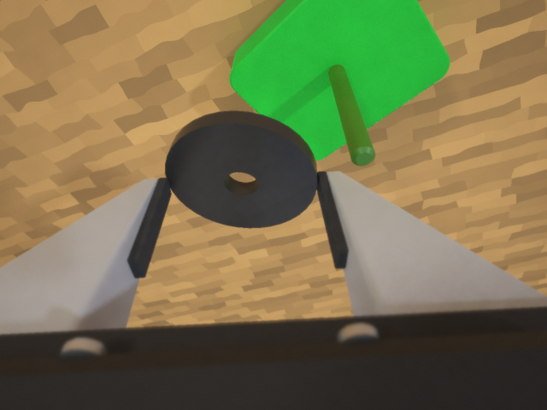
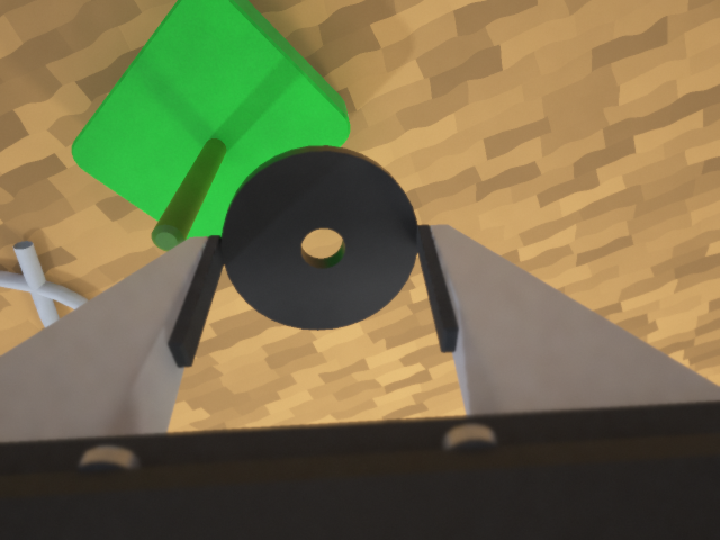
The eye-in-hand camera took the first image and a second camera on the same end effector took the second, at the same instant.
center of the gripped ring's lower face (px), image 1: (243, 171)
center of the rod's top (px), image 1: (363, 159)
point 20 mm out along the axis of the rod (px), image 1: (379, 207)
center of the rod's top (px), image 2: (166, 241)
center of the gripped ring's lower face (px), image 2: (321, 239)
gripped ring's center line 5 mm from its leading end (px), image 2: (323, 249)
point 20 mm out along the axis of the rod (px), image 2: (136, 296)
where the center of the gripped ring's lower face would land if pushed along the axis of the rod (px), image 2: (321, 228)
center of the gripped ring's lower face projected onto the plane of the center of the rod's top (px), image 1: (244, 161)
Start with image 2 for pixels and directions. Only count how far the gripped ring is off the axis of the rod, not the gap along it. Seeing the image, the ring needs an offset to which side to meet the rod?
The left
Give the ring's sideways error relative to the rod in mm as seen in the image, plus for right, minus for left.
+32.0 mm
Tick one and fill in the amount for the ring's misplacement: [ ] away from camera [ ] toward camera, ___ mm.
Toward camera, 13.2 mm
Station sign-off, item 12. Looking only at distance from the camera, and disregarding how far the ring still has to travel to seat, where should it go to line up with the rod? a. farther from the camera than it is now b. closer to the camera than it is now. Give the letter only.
a
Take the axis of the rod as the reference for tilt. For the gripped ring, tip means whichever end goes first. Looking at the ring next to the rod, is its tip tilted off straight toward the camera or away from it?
Its tip is tilted off away from the camera.
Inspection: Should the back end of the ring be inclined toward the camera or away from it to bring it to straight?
The back end should be inclined 7° away from the camera.
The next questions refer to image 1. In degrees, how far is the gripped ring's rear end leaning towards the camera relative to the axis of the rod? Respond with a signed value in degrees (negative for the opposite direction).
-6
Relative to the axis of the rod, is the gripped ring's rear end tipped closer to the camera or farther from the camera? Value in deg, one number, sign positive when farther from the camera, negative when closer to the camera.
+6
